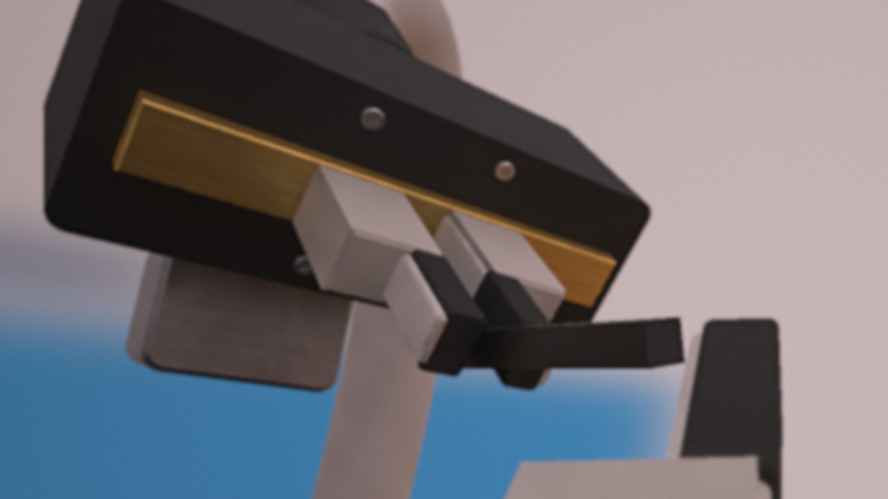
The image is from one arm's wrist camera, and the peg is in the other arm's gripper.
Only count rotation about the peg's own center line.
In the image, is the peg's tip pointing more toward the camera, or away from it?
toward

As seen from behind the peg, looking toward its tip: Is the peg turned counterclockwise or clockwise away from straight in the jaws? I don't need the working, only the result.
clockwise

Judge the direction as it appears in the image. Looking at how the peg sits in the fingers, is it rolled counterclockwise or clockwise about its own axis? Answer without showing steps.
counterclockwise
